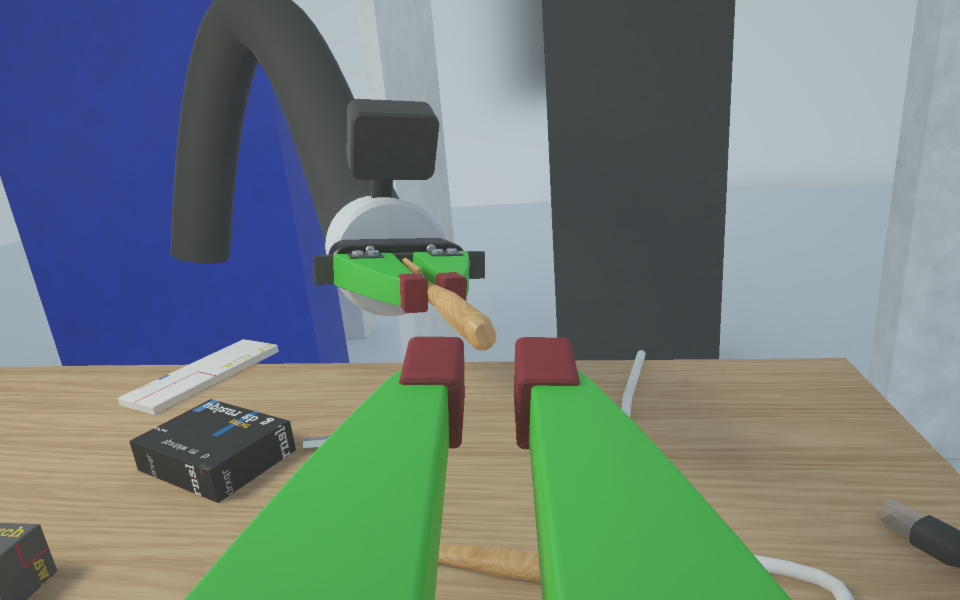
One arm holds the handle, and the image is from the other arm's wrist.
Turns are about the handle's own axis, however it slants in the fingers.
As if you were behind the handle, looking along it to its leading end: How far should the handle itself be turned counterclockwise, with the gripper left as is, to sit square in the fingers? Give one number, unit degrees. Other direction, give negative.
24.7

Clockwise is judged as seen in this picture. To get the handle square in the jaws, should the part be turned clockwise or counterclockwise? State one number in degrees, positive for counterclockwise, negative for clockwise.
-24.7

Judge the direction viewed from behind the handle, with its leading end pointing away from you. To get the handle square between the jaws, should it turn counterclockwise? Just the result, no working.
Yes
